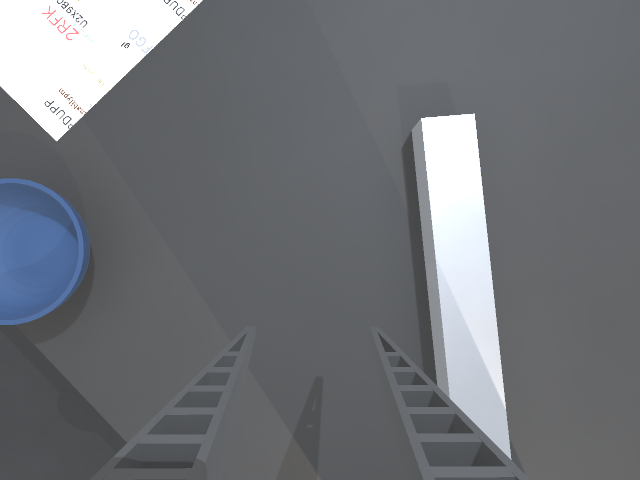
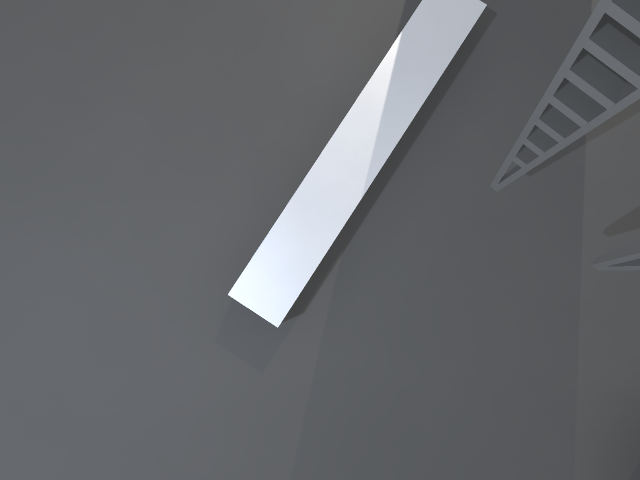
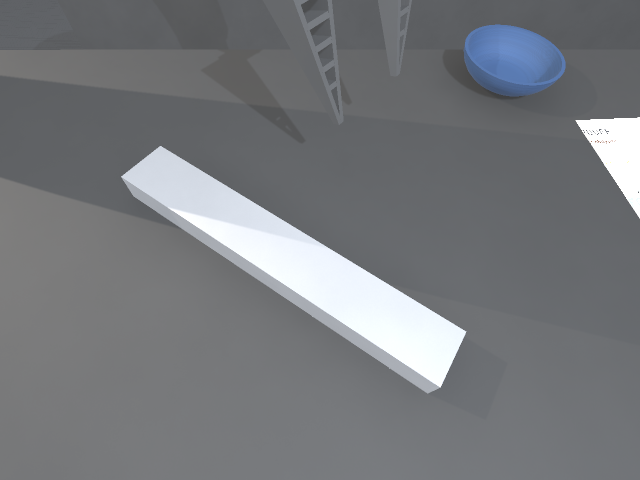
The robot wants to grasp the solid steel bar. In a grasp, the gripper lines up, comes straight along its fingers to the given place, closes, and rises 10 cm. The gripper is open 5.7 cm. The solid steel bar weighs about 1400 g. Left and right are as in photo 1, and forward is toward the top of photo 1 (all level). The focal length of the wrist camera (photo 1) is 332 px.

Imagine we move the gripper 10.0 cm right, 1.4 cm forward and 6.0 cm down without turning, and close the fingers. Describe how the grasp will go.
It's held firmly, and lifts cleanly.

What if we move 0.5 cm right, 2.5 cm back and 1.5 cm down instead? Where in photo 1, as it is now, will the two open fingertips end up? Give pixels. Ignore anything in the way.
[269, 369] and [374, 369]

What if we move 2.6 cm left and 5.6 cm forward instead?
[205, 217] and [318, 218]

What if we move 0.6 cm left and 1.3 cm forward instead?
[244, 304] and [358, 305]

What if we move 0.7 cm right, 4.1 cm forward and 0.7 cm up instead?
[269, 249] and [386, 249]

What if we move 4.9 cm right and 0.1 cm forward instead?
[352, 327] and [464, 328]

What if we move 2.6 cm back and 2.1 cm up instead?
[246, 401] and [377, 401]

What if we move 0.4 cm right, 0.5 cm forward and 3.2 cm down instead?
[272, 309] and [367, 309]

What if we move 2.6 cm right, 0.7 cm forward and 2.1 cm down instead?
[309, 309] and [409, 309]
